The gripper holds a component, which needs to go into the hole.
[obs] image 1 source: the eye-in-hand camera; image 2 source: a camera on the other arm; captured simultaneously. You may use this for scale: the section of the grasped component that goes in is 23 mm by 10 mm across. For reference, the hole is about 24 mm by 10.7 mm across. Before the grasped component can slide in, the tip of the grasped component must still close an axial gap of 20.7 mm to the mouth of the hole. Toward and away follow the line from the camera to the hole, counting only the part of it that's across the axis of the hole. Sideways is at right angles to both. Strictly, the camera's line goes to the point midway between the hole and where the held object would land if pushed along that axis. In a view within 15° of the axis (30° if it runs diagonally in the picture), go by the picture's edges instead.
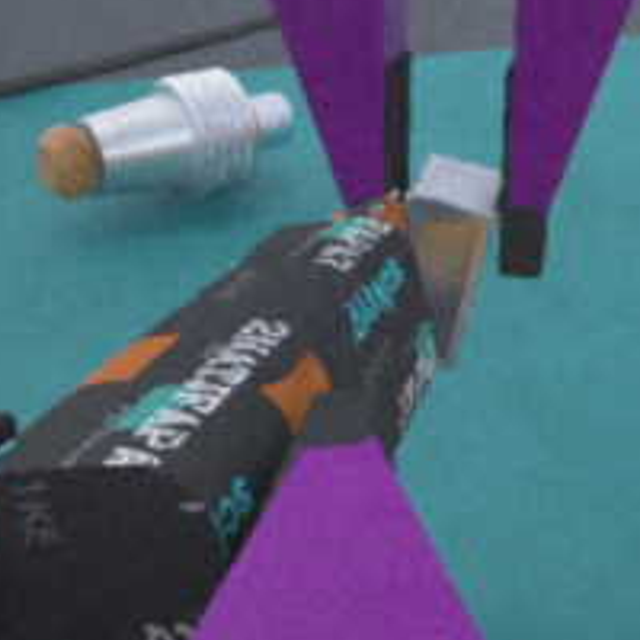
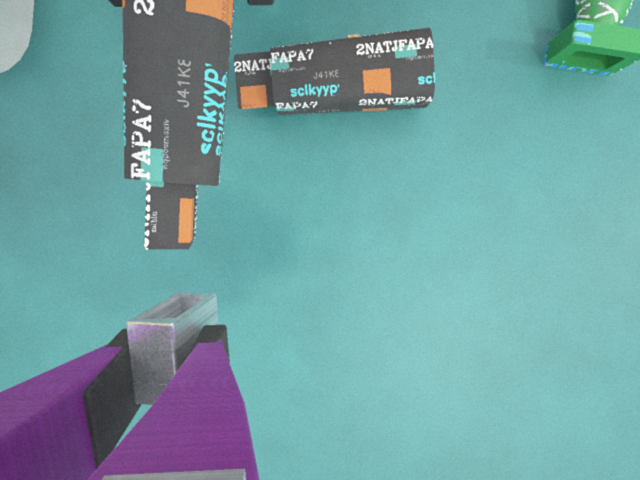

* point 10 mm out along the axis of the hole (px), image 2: (172, 273)
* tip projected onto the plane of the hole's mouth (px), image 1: (405, 223)
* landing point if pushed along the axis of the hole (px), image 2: (179, 317)

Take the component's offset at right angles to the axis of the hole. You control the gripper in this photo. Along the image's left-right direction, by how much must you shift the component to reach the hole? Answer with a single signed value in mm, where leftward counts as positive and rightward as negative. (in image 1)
-7.6 mm

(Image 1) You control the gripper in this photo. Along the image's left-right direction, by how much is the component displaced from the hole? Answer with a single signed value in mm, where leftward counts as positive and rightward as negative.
+7.6 mm
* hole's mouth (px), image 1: (431, 284)

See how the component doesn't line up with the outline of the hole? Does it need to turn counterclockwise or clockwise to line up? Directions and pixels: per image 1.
clockwise

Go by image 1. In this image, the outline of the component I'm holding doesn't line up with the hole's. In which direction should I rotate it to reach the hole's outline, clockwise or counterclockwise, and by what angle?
Clockwise, 23°.

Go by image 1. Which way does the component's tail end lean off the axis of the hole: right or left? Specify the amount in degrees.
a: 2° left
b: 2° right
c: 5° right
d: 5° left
d

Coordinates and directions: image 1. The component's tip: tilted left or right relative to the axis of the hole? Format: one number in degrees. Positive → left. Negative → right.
-5
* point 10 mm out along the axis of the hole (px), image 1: (421, 307)

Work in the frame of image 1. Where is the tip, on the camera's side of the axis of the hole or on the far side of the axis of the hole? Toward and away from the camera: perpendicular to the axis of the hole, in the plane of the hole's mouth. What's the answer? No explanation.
camera's side

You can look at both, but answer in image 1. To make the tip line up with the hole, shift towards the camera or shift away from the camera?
away
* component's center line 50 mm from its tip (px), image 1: (244, 441)
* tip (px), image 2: (173, 243)

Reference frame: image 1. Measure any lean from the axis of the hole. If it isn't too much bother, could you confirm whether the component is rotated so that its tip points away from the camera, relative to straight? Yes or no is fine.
No
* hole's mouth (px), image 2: (175, 306)
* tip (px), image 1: (381, 268)
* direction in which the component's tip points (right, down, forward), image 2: [-0.09, 0.99, 0.14]

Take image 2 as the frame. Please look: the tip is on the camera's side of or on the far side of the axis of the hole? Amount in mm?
camera's side, 10.5 mm
